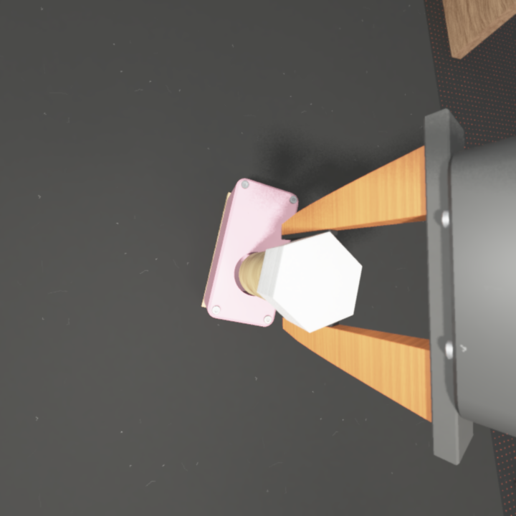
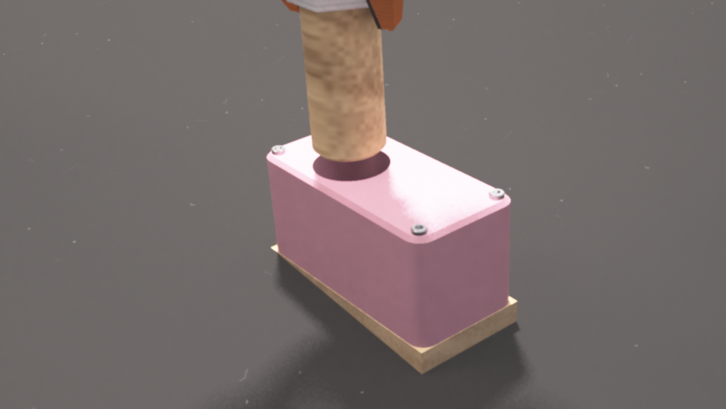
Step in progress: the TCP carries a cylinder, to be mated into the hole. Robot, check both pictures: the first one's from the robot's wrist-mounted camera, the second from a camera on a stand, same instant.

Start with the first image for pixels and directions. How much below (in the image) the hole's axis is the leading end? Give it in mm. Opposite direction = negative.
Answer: -0.3
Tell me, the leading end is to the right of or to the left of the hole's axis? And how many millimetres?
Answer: 0.8 mm right
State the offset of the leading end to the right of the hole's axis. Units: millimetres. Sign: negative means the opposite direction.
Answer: 0.8
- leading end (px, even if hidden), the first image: x=259, y=273
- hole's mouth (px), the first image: x=255, y=274
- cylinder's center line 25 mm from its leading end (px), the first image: x=271, y=275
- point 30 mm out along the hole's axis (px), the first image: x=268, y=275
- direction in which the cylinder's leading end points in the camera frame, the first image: [-0.26, 0.03, 0.96]
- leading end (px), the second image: x=349, y=147
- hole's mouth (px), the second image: x=351, y=163
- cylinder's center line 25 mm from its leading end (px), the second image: x=345, y=87
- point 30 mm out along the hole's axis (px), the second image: x=346, y=92
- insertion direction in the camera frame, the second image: [0.06, 0.88, 0.48]
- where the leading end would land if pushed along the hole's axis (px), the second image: x=350, y=164
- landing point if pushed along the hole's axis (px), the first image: x=256, y=273
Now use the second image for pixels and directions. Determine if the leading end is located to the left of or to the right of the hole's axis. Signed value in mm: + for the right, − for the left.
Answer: -0.3
